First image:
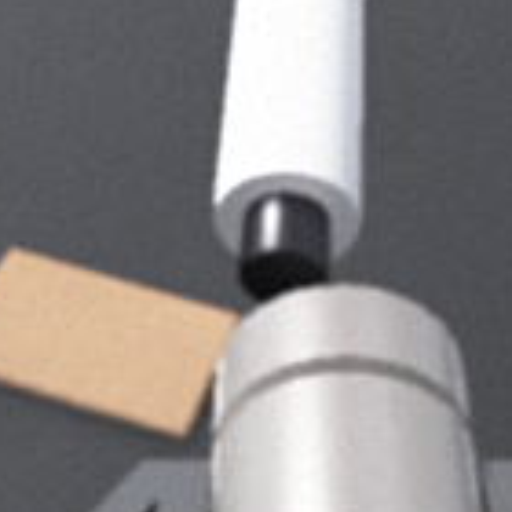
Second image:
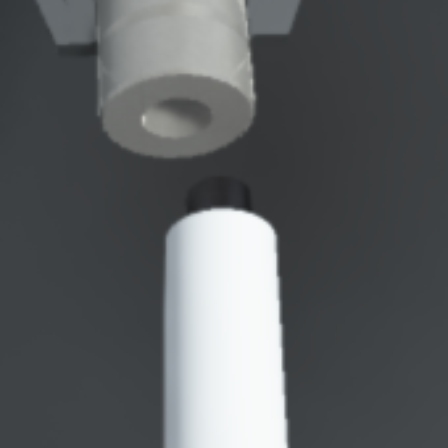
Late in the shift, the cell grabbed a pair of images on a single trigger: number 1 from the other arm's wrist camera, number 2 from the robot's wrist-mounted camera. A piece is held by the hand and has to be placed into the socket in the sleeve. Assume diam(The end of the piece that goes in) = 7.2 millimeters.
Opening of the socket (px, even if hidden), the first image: [338, 373]
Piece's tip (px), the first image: [283, 279]
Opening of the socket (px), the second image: [177, 118]
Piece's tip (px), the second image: [219, 195]
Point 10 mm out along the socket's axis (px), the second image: [182, 197]
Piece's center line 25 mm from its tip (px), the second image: [224, 400]
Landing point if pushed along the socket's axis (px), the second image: [213, 115]
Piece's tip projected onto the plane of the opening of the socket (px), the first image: [283, 371]
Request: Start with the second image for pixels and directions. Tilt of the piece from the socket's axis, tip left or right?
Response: Right
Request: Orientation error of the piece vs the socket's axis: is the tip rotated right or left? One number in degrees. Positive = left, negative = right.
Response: -2
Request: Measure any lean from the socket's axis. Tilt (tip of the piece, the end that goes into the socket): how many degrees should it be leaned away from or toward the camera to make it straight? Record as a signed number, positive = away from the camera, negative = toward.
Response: -8°
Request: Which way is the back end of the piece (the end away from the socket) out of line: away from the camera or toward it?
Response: Toward it
